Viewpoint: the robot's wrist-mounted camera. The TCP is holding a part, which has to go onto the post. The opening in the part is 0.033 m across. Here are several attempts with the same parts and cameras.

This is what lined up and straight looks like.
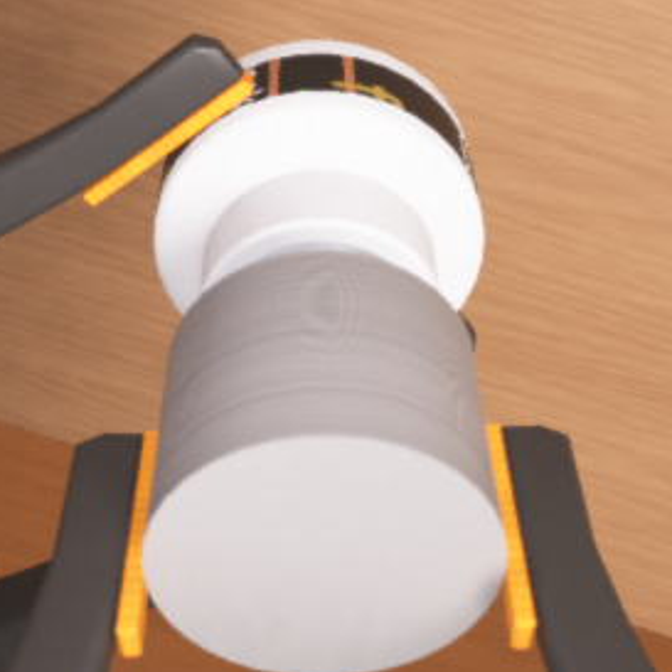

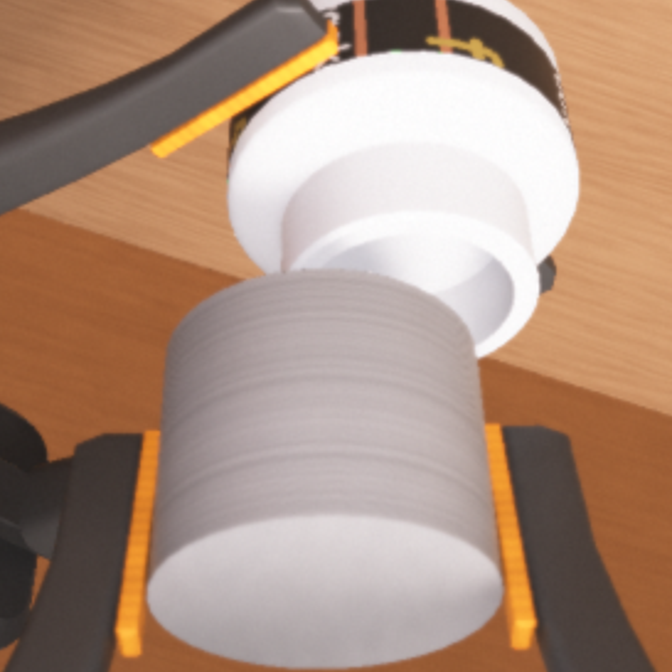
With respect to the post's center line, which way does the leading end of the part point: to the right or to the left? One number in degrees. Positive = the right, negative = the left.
0
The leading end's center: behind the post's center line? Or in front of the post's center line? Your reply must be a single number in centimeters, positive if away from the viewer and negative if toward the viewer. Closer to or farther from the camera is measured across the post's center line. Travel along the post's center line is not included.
0.2
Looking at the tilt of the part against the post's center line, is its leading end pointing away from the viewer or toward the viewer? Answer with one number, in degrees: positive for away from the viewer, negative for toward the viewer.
0

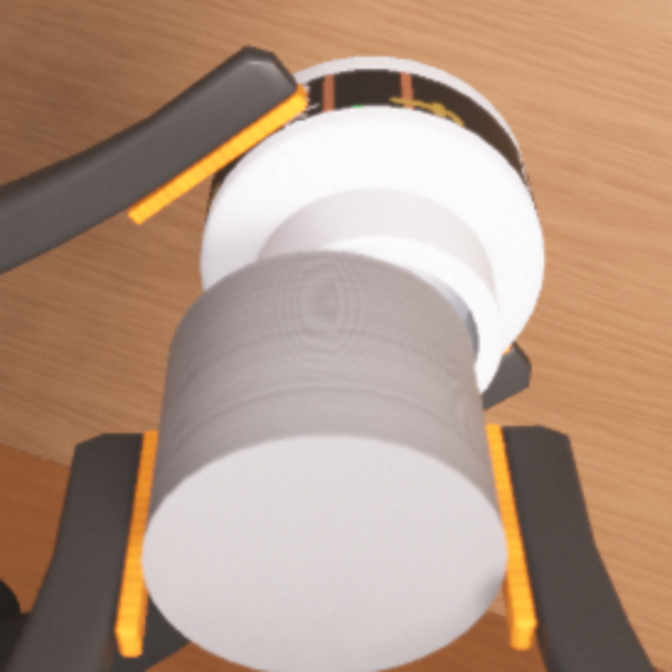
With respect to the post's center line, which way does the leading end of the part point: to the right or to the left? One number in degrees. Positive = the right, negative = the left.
-1
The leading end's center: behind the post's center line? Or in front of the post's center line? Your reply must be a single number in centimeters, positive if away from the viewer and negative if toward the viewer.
0.2
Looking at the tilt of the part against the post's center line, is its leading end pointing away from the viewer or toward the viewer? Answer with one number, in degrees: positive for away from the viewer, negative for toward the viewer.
-2

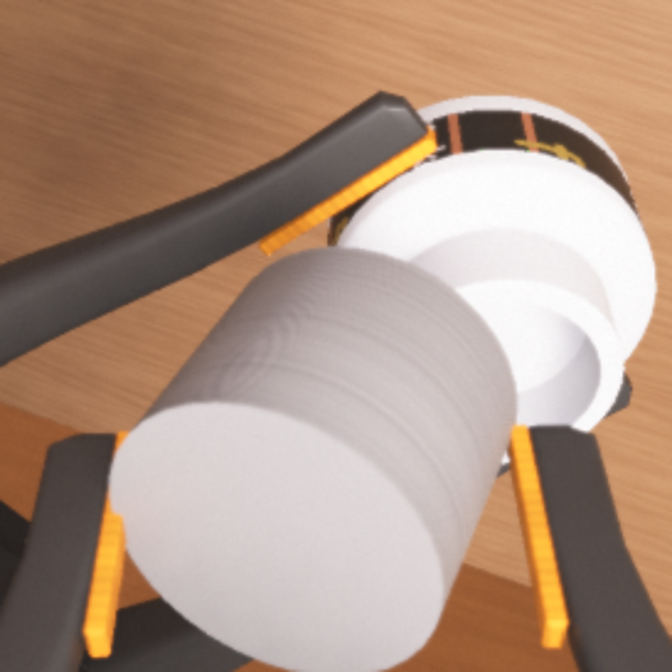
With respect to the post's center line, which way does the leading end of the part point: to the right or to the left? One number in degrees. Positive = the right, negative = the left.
20
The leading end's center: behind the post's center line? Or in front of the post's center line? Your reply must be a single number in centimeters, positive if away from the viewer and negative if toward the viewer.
-0.8
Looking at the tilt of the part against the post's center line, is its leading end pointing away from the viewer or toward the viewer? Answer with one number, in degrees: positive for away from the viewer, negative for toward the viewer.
5

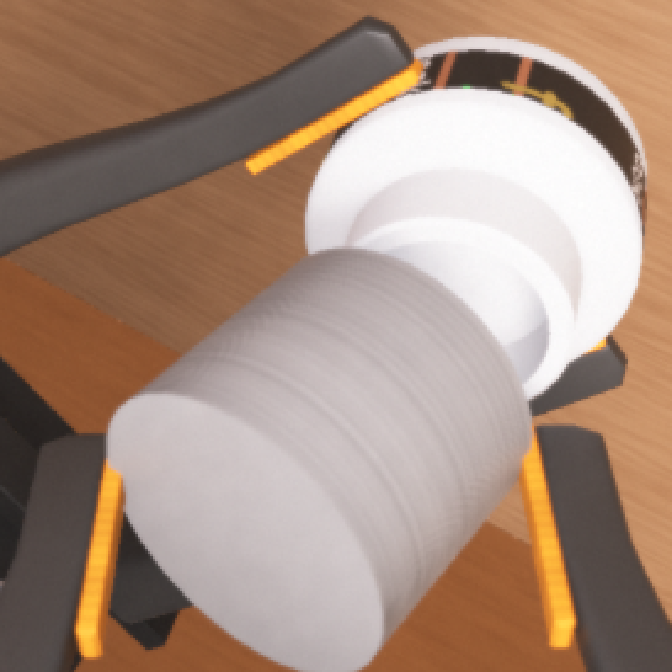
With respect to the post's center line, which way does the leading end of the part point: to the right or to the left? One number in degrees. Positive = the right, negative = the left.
21
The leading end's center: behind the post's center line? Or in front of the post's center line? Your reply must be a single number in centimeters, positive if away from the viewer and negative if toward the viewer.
0.2
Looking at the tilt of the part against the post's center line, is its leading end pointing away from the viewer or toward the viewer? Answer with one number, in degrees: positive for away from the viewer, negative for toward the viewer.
-5

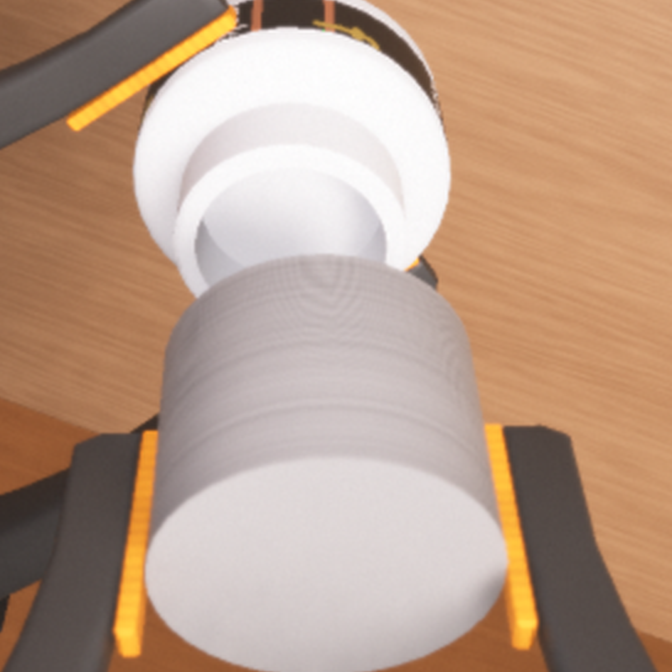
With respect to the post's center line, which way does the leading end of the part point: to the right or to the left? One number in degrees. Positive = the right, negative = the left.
-1
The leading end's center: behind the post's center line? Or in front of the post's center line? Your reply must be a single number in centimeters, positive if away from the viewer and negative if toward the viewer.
0.3
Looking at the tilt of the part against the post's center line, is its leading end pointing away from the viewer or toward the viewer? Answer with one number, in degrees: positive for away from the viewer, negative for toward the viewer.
-4

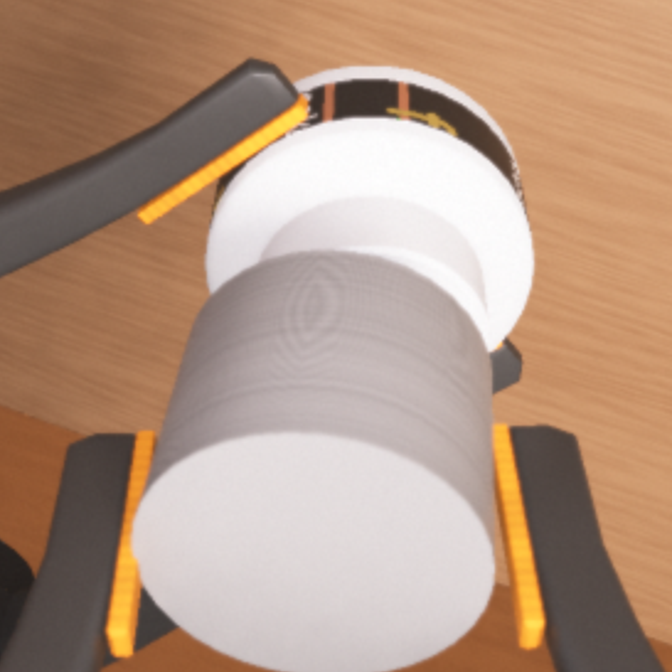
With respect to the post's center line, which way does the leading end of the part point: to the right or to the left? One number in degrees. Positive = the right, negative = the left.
4
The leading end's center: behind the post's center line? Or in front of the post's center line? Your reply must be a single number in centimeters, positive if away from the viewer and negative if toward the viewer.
-0.3
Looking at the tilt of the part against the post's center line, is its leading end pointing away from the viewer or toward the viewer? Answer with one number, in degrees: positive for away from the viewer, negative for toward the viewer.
0

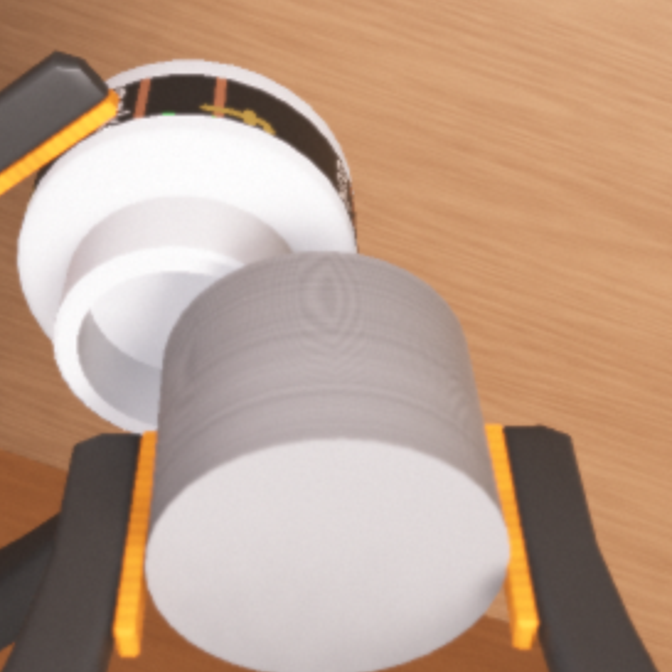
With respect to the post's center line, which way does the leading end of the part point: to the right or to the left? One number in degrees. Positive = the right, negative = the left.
-1
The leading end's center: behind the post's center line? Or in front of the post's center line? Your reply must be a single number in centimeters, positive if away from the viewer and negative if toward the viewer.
-0.1
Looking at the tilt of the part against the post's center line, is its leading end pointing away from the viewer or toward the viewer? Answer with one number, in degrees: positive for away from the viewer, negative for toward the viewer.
0
